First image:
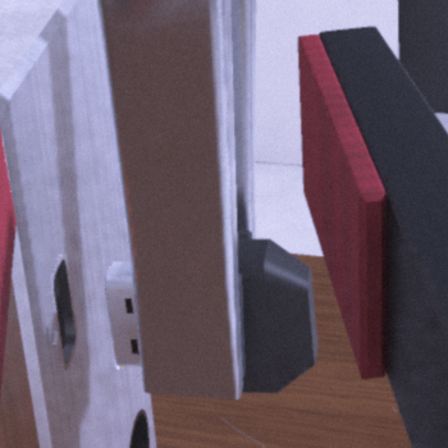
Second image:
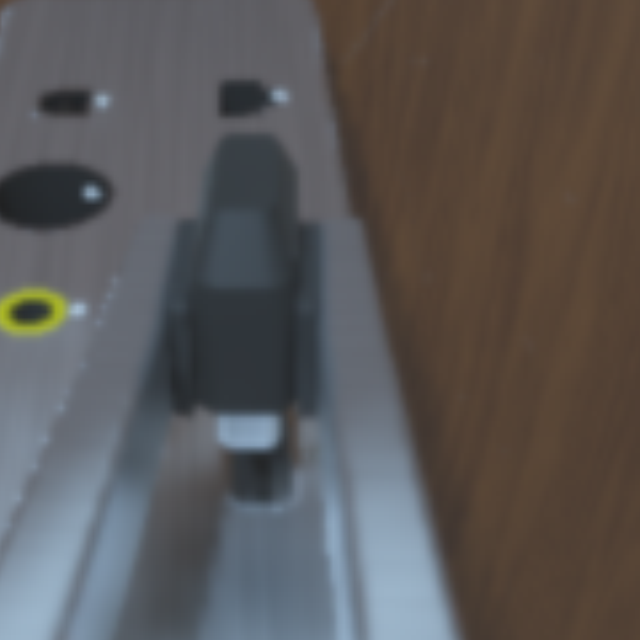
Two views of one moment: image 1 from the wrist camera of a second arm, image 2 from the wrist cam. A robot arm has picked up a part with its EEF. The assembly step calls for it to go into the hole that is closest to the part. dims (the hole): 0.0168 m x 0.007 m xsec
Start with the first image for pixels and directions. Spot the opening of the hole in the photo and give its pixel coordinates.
[64, 311]

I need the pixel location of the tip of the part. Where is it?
[114, 314]

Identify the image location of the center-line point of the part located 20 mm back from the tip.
[240, 315]

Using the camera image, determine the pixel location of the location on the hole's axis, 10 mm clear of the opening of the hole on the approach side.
[126, 314]

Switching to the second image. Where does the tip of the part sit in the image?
[251, 399]

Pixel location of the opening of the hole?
[261, 455]

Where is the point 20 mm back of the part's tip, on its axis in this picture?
[248, 258]

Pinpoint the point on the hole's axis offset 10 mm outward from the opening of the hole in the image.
[260, 389]

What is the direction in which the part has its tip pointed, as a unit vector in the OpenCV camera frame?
[0.01, 0.91, 0.42]

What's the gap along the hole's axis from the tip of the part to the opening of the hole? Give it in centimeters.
0.8 cm

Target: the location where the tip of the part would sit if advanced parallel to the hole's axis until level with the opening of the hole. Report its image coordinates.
[252, 450]

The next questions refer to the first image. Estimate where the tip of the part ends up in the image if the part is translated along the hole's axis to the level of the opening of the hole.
[66, 311]

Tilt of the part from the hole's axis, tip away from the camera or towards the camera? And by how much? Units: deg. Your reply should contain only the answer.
1.4° away

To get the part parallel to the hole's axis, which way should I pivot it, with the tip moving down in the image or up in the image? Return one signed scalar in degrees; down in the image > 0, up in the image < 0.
-1.9

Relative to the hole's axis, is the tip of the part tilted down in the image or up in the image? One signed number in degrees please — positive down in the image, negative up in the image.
+1.9

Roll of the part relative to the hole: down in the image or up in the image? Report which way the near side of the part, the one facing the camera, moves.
Up

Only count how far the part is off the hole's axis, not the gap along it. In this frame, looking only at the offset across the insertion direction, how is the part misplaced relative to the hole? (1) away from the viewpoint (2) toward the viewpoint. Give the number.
1

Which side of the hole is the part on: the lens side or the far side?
the far side

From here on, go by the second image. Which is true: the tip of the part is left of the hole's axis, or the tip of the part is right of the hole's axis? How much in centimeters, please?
0.1 cm left

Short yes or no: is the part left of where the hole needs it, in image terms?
Yes
